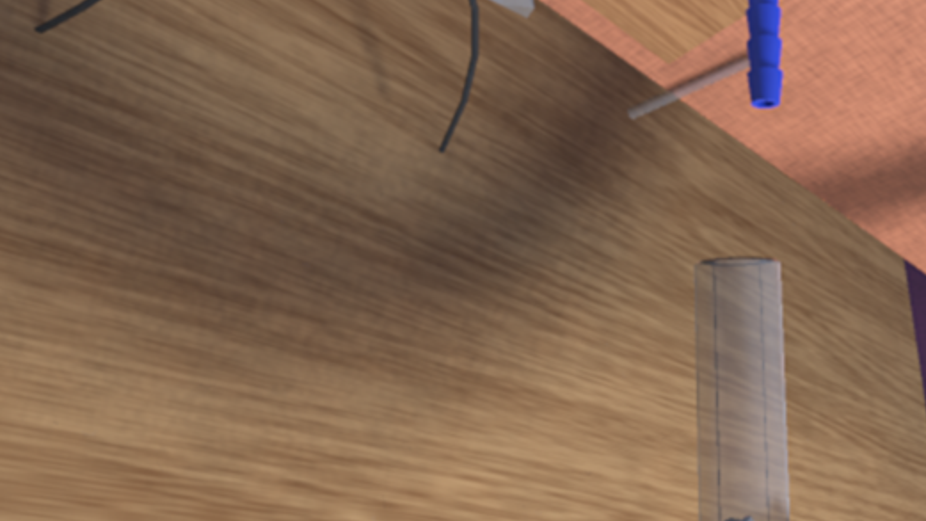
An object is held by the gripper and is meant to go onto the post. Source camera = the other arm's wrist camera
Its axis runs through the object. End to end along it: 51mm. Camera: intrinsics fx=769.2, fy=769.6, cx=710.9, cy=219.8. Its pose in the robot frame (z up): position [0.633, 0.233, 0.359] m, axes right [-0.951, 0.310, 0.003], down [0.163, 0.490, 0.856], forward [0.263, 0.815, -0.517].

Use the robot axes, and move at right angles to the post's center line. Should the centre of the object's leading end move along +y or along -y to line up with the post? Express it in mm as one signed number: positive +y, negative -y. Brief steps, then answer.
Move right ≈ 3.6 mm, along [-0.97, 0.26, 0.02]
Move to the far side ≈ 10.7 mm, along [0.23, 0.91, -0.35]
y: 3.6 × 0.26 + 10.7 × 0.91 = 10.7 mm
=> +10.7
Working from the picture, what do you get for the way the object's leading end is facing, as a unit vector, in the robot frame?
[-0.10, -0.36, -0.93]
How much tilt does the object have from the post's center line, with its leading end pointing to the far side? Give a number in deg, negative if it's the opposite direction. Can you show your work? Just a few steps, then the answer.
If it were straight, the object would be seen about 83° from end-on
It's seen about 84° from end-on
Its rear end leans 84 - 83 = 1° to the far side, so its leading end points to the near side
=> -1
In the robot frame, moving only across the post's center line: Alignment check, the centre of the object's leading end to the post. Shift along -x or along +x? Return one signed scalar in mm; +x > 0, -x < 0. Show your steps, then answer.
Move right ≈ 3.6 mm, along [-0.97, 0.26, 0.02]
Move to the far side ≈ 10.7 mm, along [0.23, 0.91, -0.35]
x: 3.6 × -0.97 + 10.7 × 0.23 = -1.0 mm
=> -1.0
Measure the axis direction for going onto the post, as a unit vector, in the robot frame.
[-0.10, -0.34, -0.94]
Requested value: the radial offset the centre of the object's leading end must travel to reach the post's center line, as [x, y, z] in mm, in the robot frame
[-0.9, 10.6, -3.7]
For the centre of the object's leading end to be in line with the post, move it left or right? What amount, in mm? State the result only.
3.6 mm right
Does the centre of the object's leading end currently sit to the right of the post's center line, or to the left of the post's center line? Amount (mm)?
3.6 mm left
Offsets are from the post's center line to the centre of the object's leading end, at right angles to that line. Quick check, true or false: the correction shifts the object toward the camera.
False
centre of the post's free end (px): [765, 103]
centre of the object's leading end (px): [736, 261]
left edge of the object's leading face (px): [694, 262]
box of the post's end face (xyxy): [751, 99, 779, 108]
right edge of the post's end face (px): [779, 103]
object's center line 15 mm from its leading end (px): [741, 409]
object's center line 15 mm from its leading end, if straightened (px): [739, 409]
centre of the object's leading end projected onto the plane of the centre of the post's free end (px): [734, 72]
